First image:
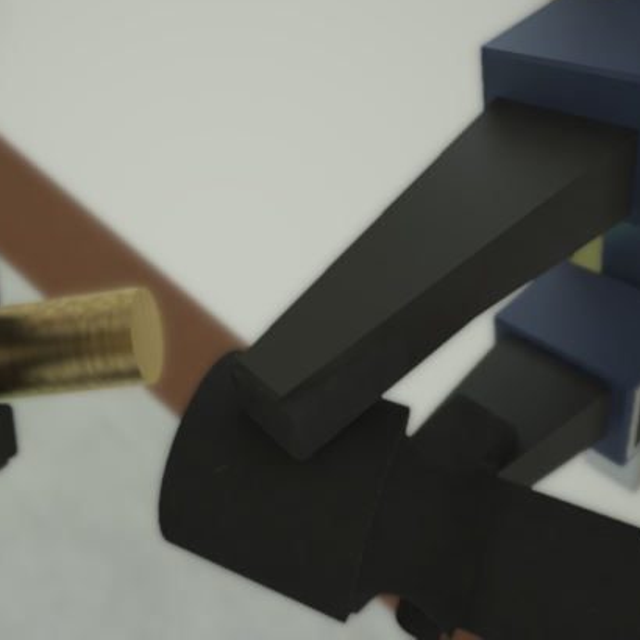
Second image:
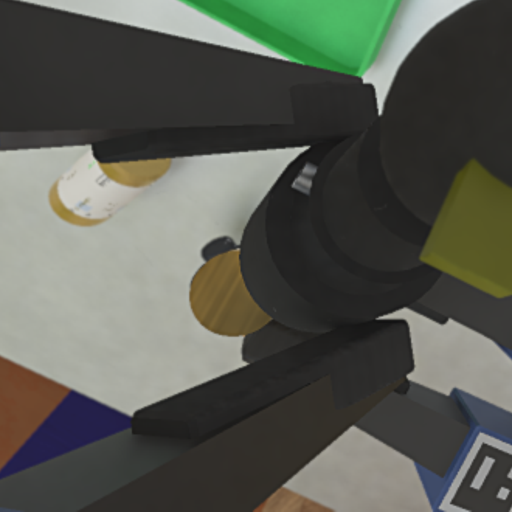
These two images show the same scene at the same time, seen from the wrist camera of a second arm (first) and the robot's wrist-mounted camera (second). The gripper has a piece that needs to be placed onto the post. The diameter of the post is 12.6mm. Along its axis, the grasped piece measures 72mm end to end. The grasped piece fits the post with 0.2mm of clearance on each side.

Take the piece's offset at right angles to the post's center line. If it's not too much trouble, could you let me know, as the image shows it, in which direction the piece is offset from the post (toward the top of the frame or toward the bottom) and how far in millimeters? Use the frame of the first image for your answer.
Toward the bottom of the frame, 13 mm
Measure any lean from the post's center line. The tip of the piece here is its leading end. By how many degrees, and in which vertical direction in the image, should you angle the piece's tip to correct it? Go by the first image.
24° down
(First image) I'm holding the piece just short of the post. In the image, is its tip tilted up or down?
Up
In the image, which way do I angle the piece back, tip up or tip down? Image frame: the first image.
Tip down
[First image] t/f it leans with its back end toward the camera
true
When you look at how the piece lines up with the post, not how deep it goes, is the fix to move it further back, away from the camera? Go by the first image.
Yes
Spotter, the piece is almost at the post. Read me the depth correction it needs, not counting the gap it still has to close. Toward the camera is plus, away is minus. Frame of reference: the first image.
-6 mm
